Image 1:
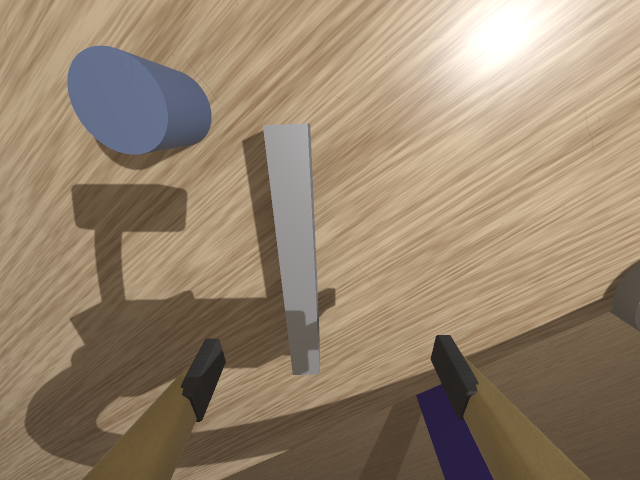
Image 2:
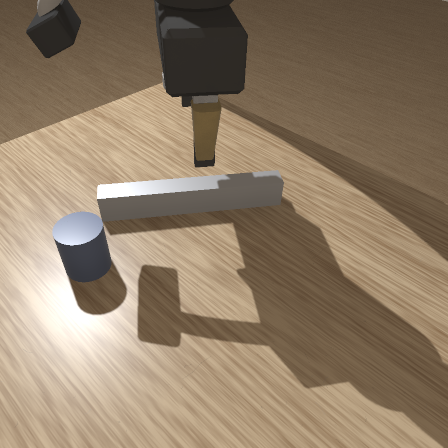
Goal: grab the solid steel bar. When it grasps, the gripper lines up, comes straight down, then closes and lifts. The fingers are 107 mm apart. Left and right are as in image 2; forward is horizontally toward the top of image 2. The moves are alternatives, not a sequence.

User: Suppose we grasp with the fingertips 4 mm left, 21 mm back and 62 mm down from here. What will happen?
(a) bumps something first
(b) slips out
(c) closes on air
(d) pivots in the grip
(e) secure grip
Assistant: e

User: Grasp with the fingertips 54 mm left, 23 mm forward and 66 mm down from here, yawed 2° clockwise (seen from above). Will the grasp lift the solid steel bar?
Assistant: No.

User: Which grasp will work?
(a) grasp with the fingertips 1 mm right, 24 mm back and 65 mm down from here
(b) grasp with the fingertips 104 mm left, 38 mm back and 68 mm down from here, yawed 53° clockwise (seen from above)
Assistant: (a)
